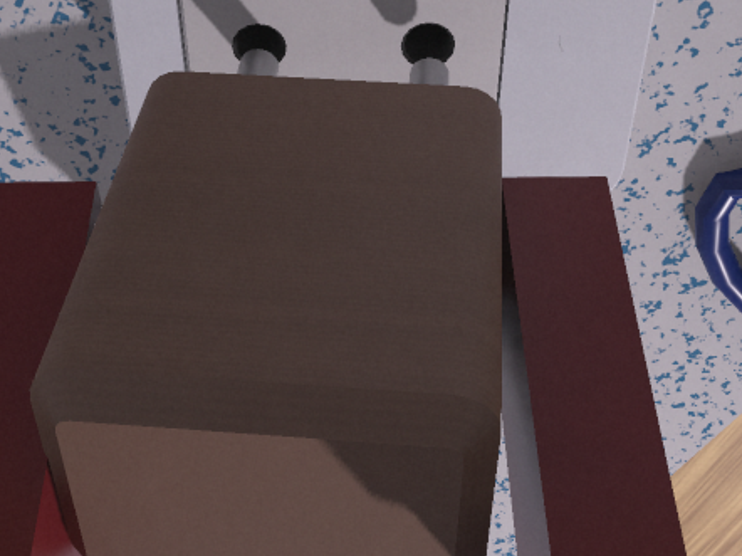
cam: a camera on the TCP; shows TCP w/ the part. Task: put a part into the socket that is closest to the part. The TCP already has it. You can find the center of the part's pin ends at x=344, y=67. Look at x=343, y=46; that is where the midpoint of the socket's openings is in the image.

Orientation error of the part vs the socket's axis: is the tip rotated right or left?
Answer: Right

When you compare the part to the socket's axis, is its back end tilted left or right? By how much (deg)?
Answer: 6° left

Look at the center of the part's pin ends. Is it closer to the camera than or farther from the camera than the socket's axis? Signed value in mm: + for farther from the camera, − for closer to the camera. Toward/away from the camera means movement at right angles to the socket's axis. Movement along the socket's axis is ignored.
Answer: +1

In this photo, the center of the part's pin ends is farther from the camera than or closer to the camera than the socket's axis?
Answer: Farther

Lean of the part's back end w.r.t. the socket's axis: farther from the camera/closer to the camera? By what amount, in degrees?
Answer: 1° closer

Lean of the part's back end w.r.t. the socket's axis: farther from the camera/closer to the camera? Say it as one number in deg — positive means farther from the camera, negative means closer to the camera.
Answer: -1

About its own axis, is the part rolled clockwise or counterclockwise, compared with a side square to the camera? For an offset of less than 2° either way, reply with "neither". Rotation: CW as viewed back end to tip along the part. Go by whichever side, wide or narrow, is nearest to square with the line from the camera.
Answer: Counterclockwise

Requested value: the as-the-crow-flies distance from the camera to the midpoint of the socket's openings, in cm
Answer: 13.7 cm

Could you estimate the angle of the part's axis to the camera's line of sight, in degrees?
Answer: 34

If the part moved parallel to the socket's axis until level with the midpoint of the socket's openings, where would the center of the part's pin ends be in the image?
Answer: x=344, y=54
